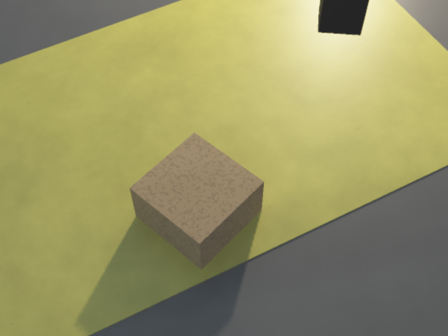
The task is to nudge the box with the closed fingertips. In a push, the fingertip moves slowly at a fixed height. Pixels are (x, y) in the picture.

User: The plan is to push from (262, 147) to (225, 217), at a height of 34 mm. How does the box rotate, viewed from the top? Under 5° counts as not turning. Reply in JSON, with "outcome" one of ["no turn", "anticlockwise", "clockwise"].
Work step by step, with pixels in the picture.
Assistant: In the picture, it goes mostly down.
The center of mass is at (197, 199). Projected to the push's height, it's at (197, 189).
The push's line passes right of the center of mass.
Pushing down, right of the center of mass, turns it clockwise.
Answer: {"outcome": "clockwise"}
